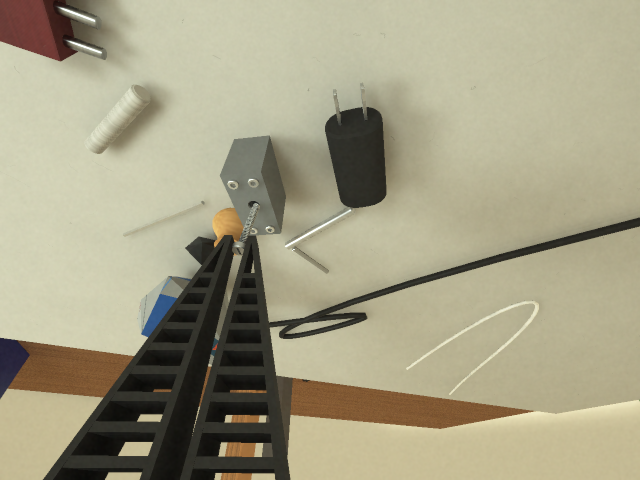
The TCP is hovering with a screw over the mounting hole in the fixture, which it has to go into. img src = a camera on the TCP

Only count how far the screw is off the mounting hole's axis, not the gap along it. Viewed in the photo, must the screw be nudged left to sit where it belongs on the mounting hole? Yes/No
Yes
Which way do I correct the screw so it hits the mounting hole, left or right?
left
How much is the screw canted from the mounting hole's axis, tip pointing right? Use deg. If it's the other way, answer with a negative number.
+6
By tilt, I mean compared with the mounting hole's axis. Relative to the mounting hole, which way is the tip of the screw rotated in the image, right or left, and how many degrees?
Right, 6 degrees
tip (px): (256, 205)
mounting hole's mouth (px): (253, 205)
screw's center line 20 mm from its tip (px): (246, 232)
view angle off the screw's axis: 46 deg
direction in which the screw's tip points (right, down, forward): [0.11, -0.75, 0.65]
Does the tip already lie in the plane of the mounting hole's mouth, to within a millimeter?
yes
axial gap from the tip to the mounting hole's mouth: 0 mm
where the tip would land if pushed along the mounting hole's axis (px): (256, 205)
